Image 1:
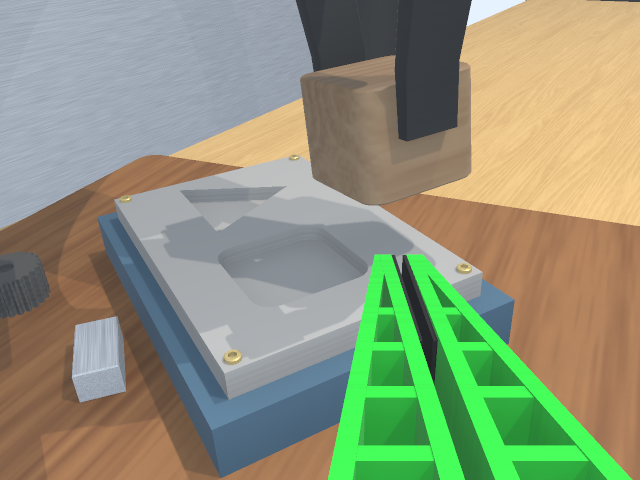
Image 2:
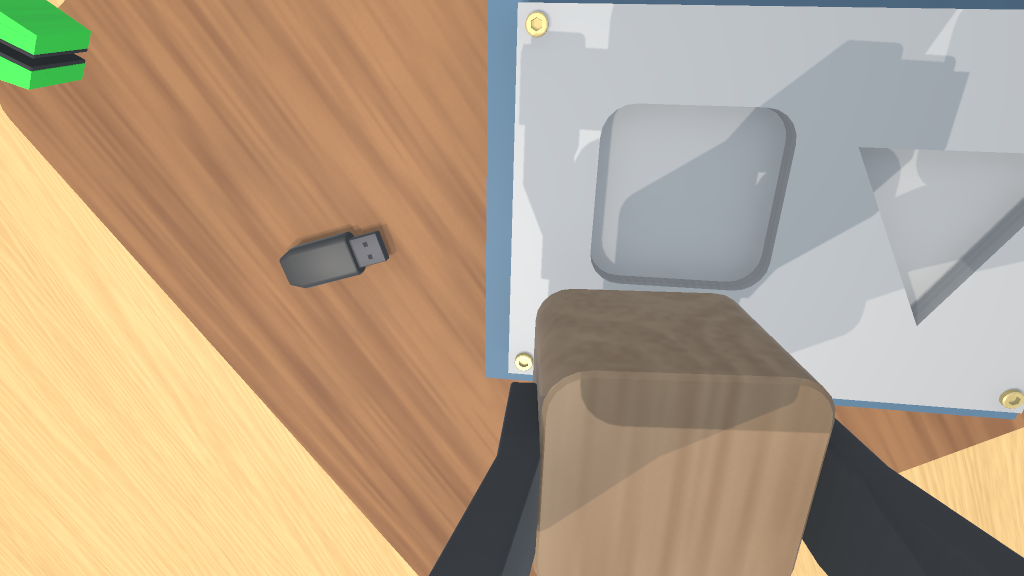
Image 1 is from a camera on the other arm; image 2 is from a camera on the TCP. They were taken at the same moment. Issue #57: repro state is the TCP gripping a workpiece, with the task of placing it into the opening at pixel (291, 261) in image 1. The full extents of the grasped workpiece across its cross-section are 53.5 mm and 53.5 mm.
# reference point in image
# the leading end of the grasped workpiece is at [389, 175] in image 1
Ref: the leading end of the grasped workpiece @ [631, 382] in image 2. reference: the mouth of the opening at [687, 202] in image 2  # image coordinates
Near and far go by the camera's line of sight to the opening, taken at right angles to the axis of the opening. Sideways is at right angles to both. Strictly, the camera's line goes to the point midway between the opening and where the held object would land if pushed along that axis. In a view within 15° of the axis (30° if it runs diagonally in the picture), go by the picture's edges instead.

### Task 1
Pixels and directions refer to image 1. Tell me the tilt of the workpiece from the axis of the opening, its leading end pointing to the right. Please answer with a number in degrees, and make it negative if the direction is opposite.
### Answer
4
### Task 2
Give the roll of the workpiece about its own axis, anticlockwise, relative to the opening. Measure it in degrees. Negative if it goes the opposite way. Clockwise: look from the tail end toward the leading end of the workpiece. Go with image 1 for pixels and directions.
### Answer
0
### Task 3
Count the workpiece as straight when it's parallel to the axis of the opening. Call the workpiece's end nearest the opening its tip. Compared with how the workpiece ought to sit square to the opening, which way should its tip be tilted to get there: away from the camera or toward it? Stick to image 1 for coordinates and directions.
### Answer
Away from the camera
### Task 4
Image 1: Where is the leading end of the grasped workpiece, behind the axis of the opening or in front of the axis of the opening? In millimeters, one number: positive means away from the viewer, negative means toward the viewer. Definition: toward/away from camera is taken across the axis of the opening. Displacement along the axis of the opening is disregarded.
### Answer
7.4
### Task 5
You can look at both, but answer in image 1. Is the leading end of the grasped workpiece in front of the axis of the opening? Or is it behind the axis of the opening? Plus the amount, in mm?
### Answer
behind, 7.4 mm
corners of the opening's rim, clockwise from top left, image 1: [211, 253], [315, 221], [377, 270], [260, 312]
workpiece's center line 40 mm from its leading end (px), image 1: [382, 80]
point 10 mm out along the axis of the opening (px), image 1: [289, 242]
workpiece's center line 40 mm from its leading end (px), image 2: [670, 484]
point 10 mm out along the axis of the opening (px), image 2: [694, 209]
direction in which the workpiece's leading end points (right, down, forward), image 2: [0.02, -0.34, 0.94]
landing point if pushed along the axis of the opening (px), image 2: [620, 323]
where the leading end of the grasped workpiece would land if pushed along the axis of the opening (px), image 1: [388, 250]
